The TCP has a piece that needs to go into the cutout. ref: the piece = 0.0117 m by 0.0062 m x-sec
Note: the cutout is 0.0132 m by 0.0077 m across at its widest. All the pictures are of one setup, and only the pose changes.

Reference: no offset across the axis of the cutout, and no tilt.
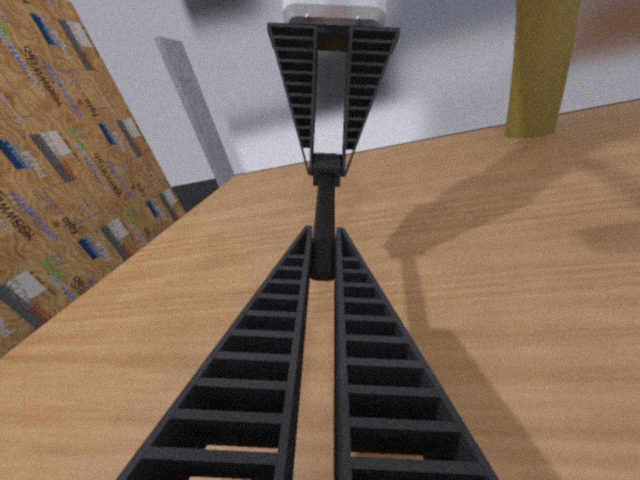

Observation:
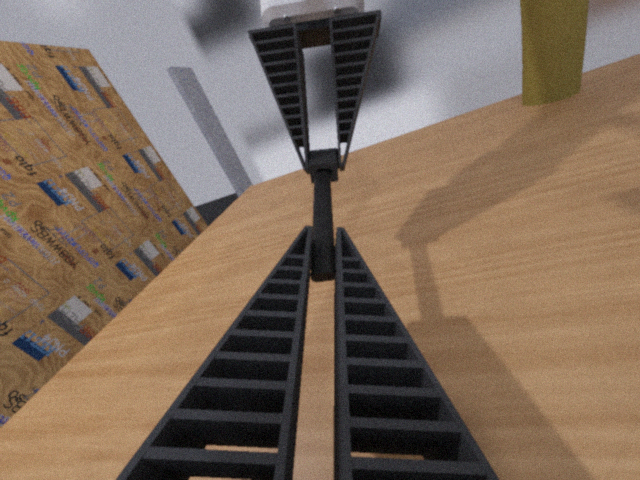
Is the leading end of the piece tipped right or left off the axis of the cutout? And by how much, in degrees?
Left, 2 degrees
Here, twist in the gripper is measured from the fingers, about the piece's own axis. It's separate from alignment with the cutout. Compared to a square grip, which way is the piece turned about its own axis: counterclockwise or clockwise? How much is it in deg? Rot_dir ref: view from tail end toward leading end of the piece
Counterclockwise, 14 degrees
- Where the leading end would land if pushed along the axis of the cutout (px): (322, 175)
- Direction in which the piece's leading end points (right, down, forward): [-0.01, -0.68, 0.73]
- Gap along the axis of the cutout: 0.4 mm
